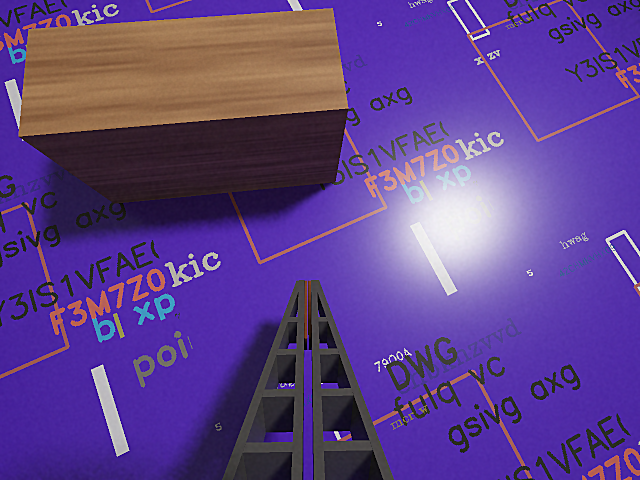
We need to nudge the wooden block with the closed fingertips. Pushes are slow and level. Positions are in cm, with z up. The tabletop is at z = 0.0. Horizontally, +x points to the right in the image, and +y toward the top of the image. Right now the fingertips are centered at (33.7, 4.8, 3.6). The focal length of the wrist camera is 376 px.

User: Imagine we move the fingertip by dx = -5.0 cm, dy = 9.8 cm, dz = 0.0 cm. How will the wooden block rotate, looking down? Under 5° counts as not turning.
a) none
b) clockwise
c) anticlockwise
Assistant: c
